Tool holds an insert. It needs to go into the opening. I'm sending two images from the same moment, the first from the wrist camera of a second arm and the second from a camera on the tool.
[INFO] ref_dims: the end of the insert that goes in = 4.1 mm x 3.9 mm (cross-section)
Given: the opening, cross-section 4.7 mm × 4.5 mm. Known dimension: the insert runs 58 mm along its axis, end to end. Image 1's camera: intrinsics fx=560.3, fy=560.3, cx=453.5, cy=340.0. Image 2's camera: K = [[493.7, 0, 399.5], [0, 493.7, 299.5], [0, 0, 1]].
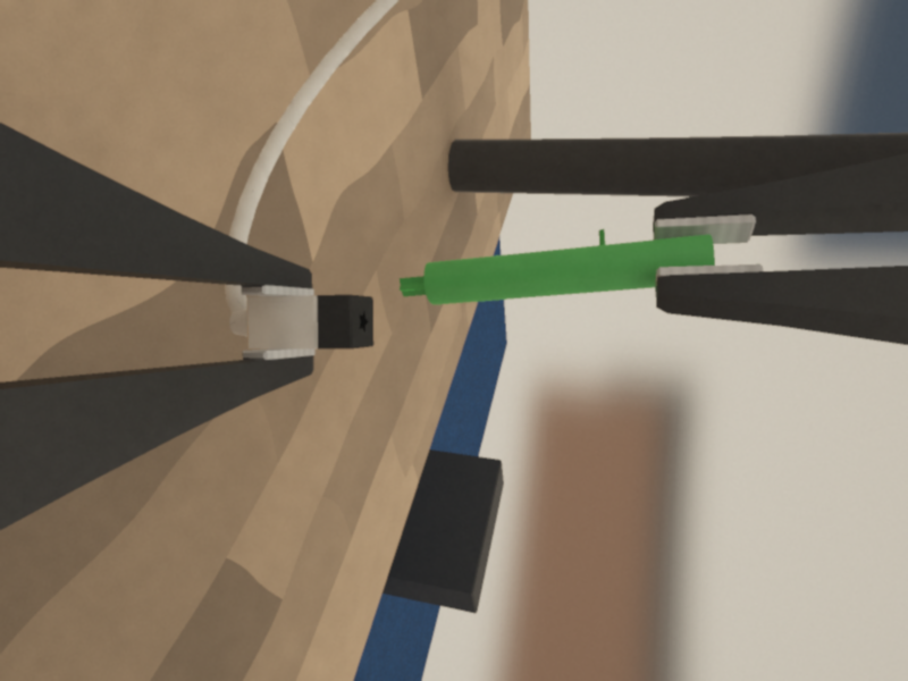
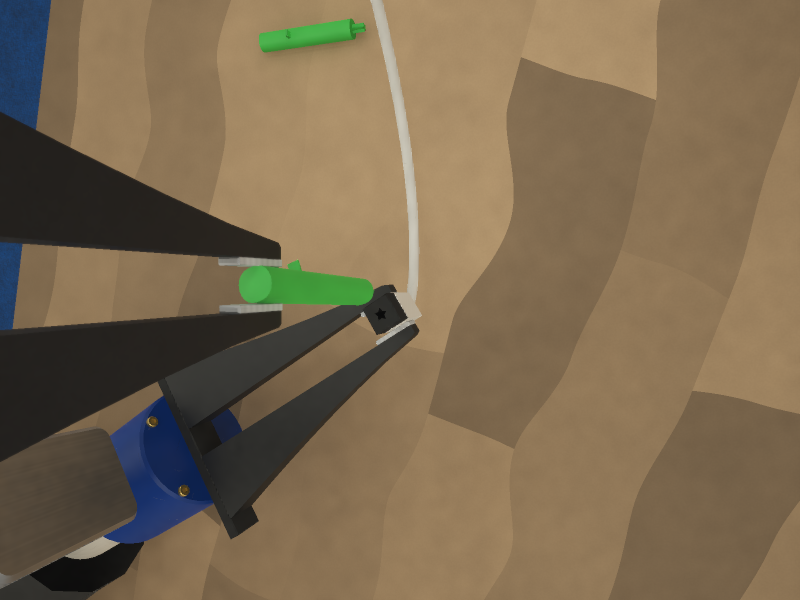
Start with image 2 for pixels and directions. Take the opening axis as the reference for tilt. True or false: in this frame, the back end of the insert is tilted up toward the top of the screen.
True

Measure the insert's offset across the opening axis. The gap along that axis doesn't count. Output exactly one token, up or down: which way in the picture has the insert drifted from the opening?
up

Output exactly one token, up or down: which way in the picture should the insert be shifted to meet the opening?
down

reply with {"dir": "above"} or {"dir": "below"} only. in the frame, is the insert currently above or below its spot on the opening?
{"dir": "above"}

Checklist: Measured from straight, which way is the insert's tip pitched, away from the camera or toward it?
The tip is pitched 2° toward the camera.

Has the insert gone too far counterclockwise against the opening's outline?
No
